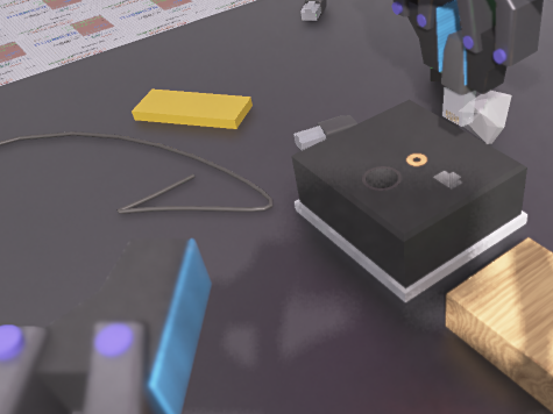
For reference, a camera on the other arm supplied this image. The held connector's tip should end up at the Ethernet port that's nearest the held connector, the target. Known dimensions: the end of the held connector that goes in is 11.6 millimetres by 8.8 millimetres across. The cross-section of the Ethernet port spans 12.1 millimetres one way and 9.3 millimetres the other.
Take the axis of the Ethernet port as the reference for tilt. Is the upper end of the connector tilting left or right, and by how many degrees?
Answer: Right, 3 degrees
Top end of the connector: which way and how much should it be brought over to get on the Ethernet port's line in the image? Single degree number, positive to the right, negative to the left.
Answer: -3°
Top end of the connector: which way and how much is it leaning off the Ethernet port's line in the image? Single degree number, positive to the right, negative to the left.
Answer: 3°
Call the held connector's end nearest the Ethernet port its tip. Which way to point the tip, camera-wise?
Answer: Away from the camera.
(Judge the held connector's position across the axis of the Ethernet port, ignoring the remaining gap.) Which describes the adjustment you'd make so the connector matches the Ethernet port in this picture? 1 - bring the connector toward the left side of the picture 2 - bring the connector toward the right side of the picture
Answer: 1
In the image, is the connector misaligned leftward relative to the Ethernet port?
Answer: No
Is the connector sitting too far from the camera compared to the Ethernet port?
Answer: Yes
